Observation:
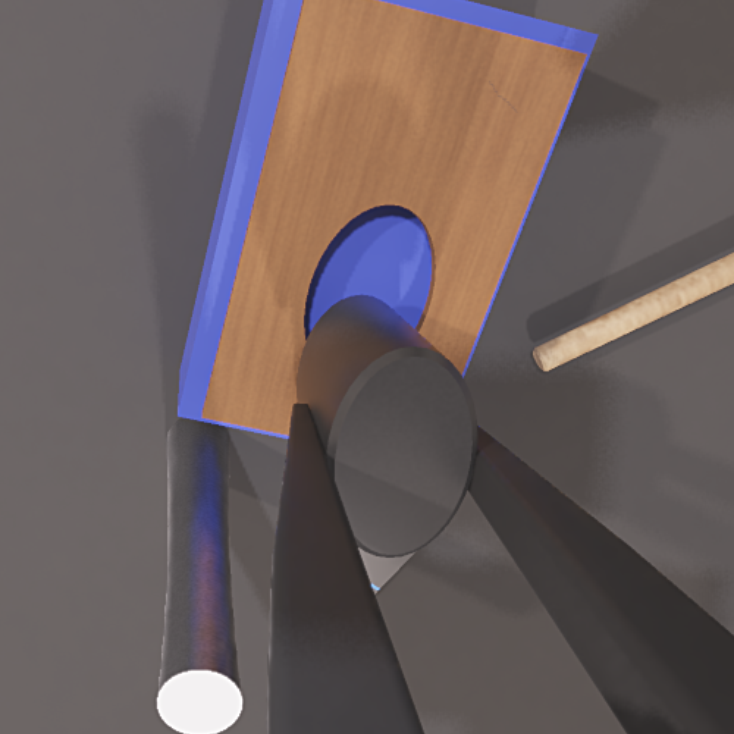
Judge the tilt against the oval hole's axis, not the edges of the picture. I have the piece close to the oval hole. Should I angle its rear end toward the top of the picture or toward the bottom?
Bottom
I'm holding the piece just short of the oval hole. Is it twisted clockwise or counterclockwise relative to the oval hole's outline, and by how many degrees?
Counterclockwise, 12 degrees.
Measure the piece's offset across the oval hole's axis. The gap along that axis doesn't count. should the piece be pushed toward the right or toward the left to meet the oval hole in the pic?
toward the right
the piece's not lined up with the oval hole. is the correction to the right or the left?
to the right
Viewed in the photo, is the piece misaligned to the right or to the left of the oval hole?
Left
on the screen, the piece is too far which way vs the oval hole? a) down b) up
a
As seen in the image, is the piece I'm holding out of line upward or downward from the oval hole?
downward
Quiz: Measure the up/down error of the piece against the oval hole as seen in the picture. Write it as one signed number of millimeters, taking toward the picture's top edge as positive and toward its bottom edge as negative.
-14.9 mm
